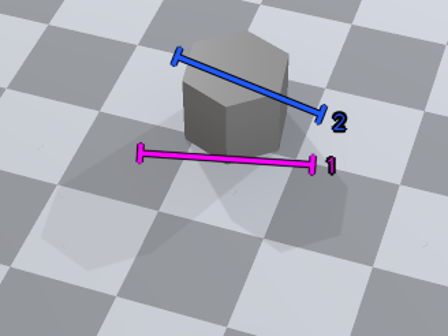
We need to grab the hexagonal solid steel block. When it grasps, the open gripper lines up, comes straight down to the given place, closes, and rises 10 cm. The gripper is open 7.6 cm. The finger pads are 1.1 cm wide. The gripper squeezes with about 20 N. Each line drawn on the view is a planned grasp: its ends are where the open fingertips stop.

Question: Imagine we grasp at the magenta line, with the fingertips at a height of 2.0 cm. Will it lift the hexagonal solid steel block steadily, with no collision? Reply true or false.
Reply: false
